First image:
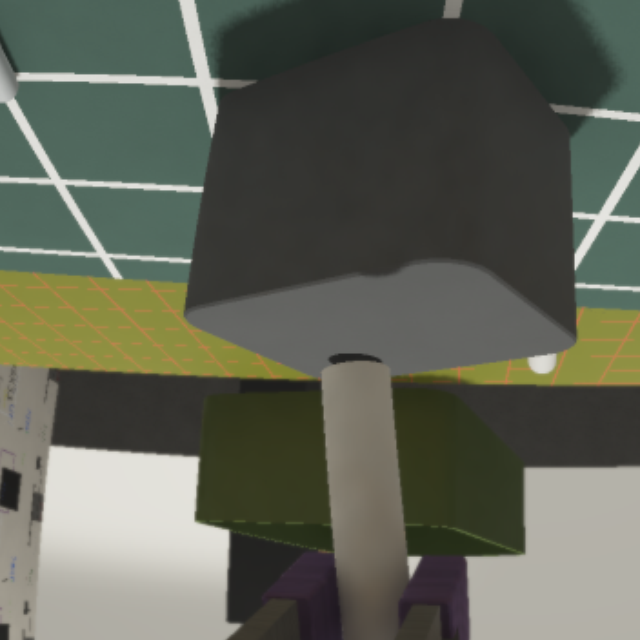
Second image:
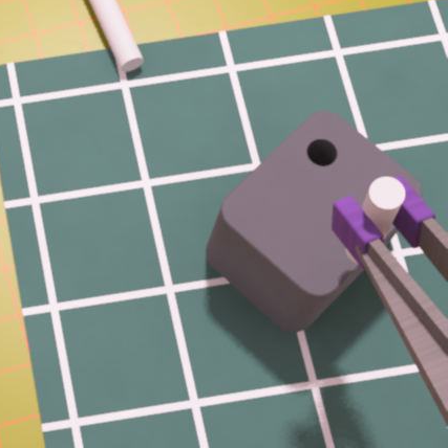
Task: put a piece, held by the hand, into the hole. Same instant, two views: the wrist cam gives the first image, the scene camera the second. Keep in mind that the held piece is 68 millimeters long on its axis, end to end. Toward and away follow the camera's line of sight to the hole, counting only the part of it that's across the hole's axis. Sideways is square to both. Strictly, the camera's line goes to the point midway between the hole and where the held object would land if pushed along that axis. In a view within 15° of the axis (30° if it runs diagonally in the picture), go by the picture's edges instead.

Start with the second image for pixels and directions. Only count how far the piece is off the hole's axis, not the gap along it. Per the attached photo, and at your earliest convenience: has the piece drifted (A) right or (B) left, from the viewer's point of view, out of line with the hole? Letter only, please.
A
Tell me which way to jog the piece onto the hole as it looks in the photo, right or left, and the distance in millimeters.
Left, 34.8 millimeters
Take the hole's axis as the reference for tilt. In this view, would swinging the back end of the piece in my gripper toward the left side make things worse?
Yes
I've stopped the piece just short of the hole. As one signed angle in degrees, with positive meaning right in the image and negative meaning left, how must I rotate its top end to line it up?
4°
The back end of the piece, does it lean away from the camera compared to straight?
No
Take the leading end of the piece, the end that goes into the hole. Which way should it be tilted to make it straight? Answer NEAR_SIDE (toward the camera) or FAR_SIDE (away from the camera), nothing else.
NEAR_SIDE
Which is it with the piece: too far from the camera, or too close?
Too close to the camera, 39.7 mm.
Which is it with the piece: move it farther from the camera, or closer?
Move it farther from the camera, 39.7 mm.
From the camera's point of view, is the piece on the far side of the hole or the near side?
The near side
